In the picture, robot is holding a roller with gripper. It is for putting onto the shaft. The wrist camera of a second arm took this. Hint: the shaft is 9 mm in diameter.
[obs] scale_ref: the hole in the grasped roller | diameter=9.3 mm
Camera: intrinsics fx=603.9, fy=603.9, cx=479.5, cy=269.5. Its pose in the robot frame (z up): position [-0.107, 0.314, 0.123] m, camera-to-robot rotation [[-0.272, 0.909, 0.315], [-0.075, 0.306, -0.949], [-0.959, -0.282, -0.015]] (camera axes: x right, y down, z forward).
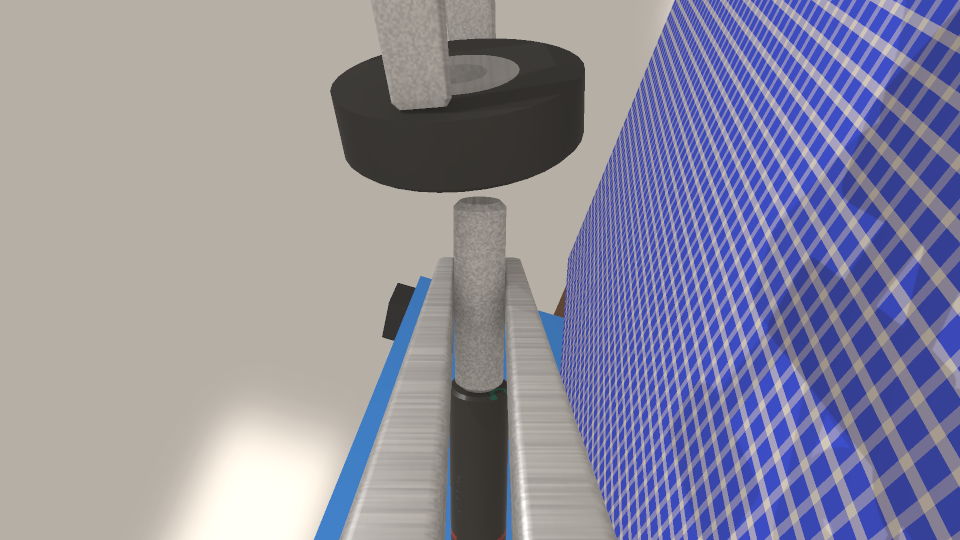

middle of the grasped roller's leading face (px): (463,138)
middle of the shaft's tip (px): (479,200)
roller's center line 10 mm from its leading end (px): (457,77)
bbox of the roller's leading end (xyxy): [345, 96, 583, 195]
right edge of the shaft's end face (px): (500,200)
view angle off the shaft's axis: 79°
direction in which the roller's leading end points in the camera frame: [0.08, 0.81, 0.58]
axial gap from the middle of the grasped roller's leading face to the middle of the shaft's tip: 10.4 mm
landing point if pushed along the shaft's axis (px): (463,200)
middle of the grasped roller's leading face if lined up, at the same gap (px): (480,138)
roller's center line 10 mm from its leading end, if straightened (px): (463,74)

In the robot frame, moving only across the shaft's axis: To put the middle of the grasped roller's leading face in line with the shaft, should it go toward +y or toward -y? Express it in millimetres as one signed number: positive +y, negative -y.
-0.6

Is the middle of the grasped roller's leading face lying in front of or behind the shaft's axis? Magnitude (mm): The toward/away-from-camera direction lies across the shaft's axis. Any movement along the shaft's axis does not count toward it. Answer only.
in front, 0.4 mm

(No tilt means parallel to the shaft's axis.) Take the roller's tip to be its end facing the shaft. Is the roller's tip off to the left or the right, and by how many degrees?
The right, 5°

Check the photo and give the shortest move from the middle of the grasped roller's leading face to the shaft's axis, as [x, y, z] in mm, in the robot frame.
[-0.7, -0.6, -2.6]

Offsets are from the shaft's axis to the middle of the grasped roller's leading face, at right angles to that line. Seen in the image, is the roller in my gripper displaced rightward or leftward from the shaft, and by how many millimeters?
Leftward, 2.7 mm

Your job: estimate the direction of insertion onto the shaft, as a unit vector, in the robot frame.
[0.96, 0.00, -0.27]

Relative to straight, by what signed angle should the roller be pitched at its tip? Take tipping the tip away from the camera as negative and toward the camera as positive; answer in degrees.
+17°

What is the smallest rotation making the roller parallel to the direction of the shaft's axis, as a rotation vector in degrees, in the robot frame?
[5, -3, 17]
